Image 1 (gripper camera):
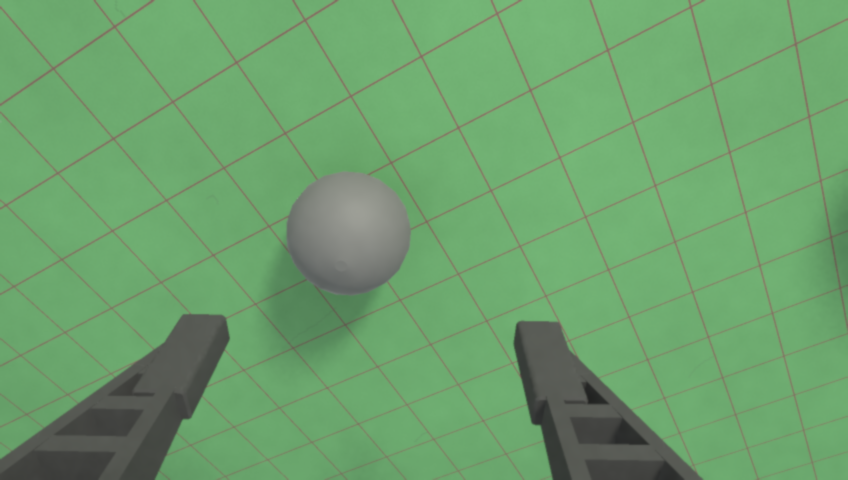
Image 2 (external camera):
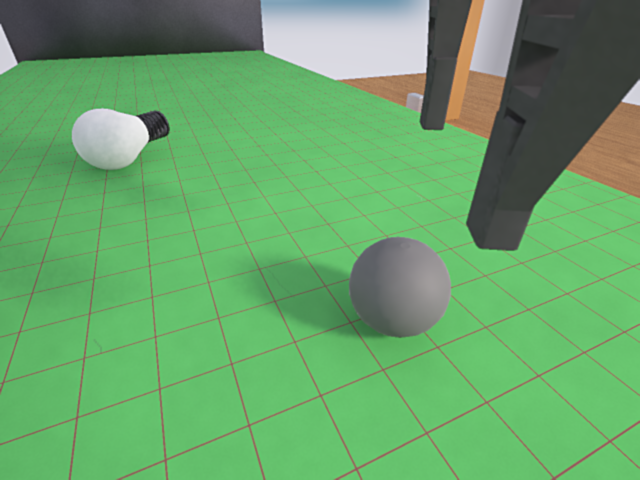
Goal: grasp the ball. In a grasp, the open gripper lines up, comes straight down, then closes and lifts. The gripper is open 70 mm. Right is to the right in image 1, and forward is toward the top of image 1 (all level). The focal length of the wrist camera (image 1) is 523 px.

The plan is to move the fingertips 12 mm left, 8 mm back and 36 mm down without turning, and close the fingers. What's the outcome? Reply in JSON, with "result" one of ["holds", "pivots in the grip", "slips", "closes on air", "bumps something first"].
{"result": "closes on air"}

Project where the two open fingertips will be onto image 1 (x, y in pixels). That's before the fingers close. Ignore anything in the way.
(233, 275) and (457, 280)

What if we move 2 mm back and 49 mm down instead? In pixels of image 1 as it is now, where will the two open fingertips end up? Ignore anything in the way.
(278, 236) and (490, 241)

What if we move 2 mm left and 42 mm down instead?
(266, 243) and (488, 248)

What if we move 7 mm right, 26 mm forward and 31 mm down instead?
(275, 177) and (531, 183)

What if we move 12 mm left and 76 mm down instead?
(262, 197) and (450, 202)
